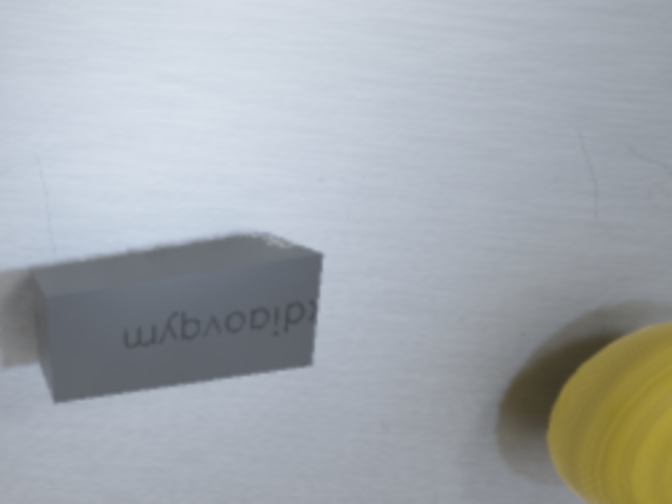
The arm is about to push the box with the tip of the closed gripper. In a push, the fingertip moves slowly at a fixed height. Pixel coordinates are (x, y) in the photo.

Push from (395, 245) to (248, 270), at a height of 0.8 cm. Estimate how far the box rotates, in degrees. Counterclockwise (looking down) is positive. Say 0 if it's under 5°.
0
